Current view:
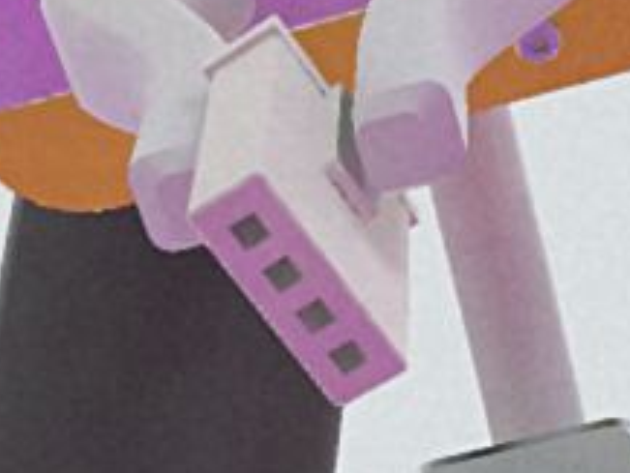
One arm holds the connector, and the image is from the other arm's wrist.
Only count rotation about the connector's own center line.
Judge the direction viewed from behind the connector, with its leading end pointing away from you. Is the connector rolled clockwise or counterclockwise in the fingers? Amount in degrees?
18 deg clockwise

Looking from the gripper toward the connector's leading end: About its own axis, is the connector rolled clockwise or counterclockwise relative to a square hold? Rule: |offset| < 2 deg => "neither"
Clockwise

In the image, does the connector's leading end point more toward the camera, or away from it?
Toward
